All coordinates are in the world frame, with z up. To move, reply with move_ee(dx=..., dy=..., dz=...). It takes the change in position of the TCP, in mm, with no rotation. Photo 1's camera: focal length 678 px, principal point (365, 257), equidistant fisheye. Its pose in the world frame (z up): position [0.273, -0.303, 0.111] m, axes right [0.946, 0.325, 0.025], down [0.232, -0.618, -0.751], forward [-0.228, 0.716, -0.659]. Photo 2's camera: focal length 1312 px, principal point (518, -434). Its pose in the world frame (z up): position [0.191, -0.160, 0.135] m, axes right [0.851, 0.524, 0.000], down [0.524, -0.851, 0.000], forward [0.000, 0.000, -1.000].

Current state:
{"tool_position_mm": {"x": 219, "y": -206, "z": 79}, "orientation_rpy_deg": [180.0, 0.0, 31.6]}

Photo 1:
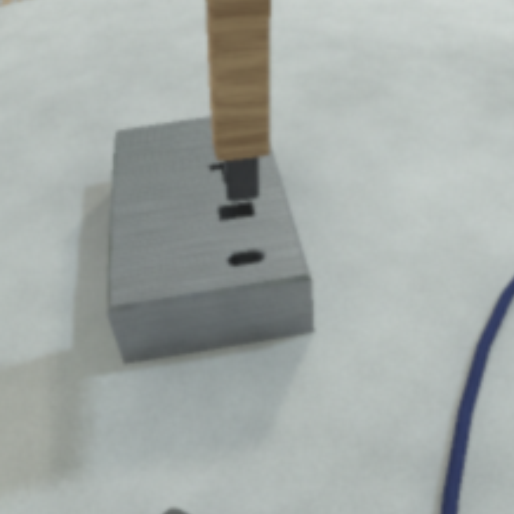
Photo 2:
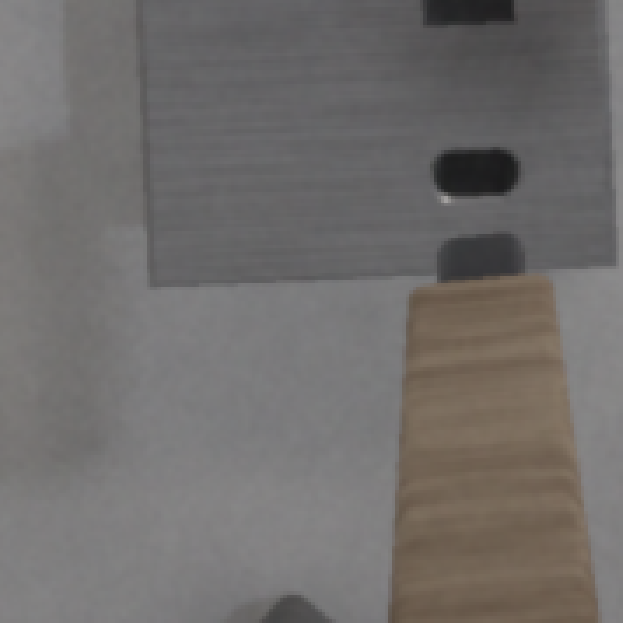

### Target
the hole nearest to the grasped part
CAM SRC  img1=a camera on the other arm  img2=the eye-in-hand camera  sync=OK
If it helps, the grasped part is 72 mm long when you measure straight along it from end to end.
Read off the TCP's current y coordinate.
-206
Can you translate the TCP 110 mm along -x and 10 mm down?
move_ee(dx=-110, dy=0, dz=-10)
